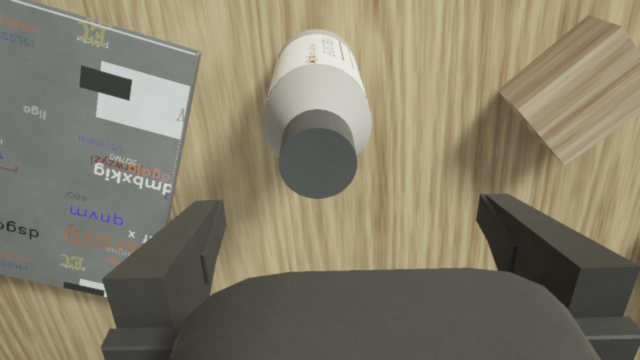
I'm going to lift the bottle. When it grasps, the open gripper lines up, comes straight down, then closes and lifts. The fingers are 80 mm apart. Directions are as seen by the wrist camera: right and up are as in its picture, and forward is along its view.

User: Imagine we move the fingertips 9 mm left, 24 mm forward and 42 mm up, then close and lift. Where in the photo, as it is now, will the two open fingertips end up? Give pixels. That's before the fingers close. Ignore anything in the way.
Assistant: [214, 94] and [432, 89]

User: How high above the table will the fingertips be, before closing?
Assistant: 106 mm

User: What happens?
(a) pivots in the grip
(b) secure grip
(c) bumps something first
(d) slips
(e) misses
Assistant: d
